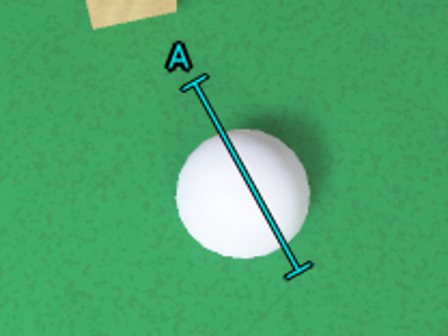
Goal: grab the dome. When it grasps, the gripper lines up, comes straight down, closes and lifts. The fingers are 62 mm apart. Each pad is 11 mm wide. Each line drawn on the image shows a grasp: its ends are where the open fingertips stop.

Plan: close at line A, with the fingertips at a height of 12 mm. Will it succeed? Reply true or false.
false
